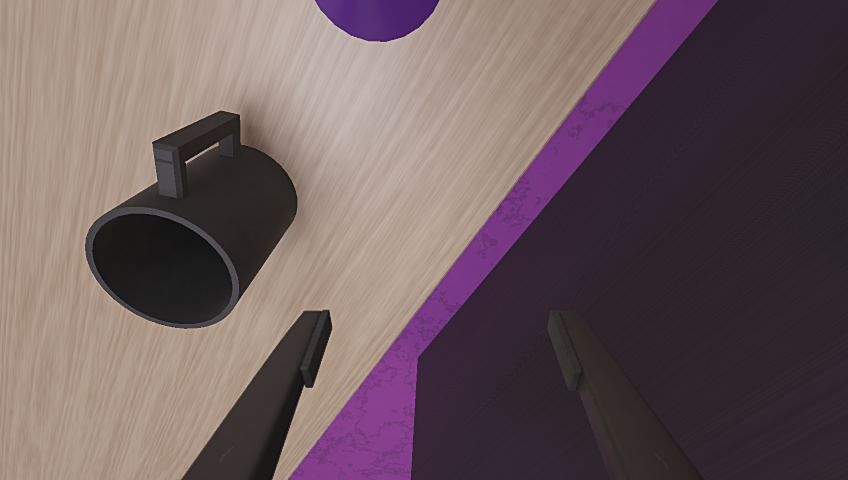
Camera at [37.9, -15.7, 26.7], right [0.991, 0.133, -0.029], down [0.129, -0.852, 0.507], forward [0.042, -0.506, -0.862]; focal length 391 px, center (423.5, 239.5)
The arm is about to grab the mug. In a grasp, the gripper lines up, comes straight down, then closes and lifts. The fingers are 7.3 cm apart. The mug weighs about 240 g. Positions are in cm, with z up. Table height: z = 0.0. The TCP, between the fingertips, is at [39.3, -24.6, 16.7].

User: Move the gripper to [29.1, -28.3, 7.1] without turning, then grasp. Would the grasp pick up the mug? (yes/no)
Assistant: yes
